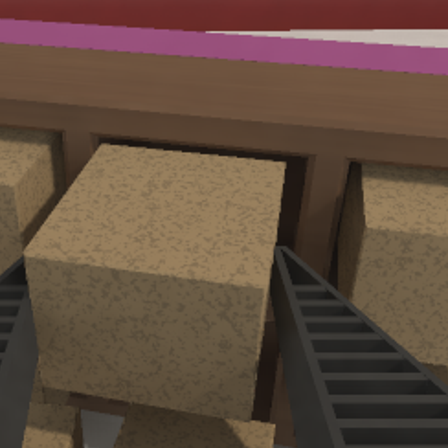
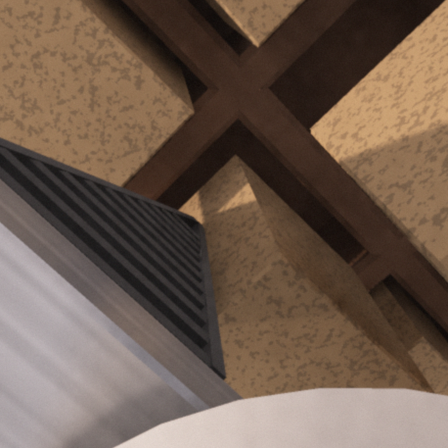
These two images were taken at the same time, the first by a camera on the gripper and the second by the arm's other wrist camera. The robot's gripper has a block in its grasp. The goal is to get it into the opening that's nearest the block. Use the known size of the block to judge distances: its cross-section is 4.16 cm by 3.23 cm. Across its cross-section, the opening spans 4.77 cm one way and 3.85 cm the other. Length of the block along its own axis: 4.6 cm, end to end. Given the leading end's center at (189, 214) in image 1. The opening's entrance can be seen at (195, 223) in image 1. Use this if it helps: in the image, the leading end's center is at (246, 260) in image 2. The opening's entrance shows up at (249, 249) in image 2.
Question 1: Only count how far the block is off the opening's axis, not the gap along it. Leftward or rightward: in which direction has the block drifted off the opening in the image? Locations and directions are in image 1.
Leftward
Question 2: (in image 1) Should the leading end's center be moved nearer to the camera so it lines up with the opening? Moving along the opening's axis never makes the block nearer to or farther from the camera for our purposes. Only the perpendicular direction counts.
no
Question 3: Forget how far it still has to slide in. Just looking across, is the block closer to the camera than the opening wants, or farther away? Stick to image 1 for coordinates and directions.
closer
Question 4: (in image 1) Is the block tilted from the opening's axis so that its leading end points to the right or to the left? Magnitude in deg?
0°
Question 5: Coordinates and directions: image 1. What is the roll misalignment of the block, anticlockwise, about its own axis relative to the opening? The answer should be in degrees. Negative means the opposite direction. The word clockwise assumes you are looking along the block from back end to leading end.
0
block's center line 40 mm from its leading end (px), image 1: (149, 320)
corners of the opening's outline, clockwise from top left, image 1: (96, 139), (308, 160), (287, 300), (103, 275)
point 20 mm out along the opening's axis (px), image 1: (179, 270)
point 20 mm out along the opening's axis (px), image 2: (265, 294)
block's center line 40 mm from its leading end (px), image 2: (282, 371)
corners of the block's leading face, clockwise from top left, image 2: (136, 252), (235, 156), (348, 267), (255, 346)
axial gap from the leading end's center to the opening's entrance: 0.2 mm
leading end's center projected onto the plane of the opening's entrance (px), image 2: (246, 260)
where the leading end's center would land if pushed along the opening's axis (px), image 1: (189, 214)
